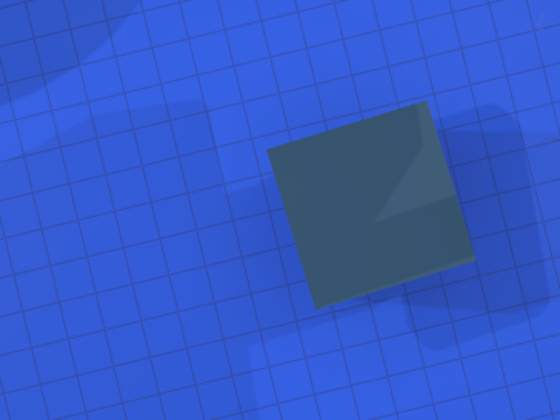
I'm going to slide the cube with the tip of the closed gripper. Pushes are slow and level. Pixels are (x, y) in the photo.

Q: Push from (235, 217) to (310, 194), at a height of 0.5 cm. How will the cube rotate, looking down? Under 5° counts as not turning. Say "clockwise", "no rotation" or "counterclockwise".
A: clockwise
